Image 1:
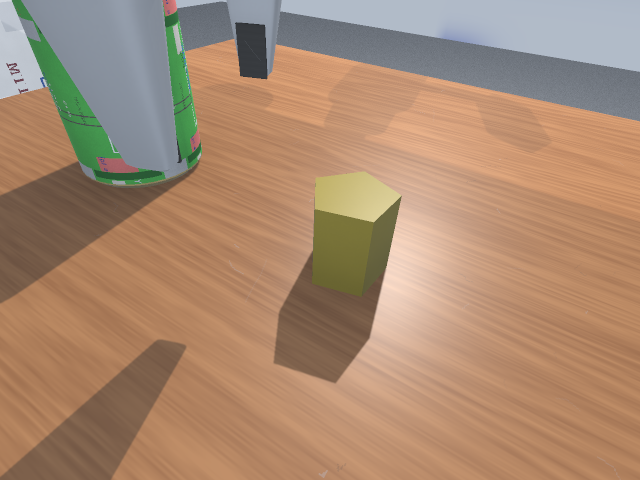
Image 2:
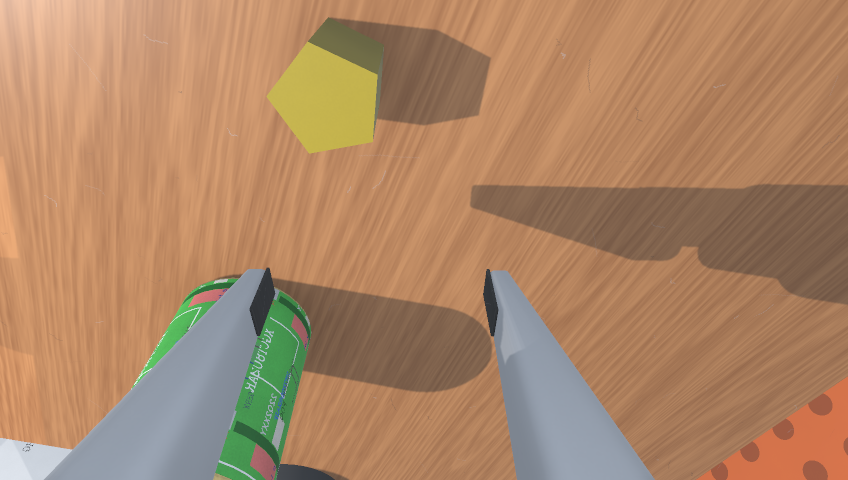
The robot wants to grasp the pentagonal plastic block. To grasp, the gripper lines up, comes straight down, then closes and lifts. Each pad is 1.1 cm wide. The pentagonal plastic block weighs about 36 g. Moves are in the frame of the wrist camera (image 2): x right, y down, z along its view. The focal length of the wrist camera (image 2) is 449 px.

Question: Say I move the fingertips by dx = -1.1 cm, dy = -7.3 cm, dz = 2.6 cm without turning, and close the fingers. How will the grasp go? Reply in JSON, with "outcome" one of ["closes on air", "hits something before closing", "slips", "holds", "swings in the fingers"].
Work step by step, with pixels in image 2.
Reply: Open fingertips: (265, 84) and (447, 87)
Their height above the table: 1.5 cm
Way in: clear.
The fingers overlap it by 2.7 cm from their tips.
Width at the pads: 3.6 cm
Once gripped, the pads press on it head-on.
Weight: about 36 g
Center of mass: (335, 85), 0.3 cm horizontally from the middle of where it's gripped
The pads can hold that.
Answer: {"outcome": "holds"}

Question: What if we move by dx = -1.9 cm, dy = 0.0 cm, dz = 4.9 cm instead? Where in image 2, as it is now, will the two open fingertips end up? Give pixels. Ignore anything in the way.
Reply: (267, 270) and (427, 271)

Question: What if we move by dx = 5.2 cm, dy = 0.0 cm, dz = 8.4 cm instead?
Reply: (428, 265) and (562, 266)

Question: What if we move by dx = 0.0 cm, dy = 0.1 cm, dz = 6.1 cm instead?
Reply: (317, 271) and (467, 272)

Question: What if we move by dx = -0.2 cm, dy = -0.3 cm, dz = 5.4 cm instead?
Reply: (308, 262) and (464, 263)
